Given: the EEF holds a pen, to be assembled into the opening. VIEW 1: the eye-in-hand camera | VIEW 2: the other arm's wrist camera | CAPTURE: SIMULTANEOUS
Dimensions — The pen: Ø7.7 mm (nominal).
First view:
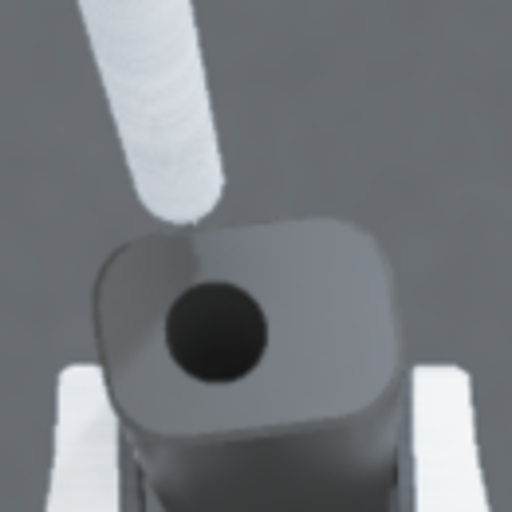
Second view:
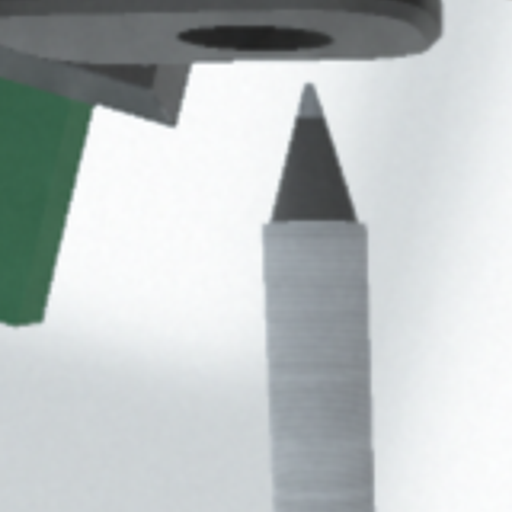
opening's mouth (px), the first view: [216, 332]
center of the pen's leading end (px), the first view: [189, 222]
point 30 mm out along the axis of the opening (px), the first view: [185, 209]
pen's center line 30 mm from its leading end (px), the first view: [151, 70]
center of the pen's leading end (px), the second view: [309, 82]
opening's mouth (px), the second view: [256, 39]
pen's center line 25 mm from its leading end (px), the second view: [321, 429]
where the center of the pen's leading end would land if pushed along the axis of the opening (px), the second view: [308, 62]
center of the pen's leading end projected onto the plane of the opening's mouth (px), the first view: [191, 228]
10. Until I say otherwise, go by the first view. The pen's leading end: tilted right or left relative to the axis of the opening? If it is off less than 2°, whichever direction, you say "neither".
neither
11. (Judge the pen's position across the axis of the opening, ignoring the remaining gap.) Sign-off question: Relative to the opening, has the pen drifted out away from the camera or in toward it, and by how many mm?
Out away from the camera, 10.3 mm
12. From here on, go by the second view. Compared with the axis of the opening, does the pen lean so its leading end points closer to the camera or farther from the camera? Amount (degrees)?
0°
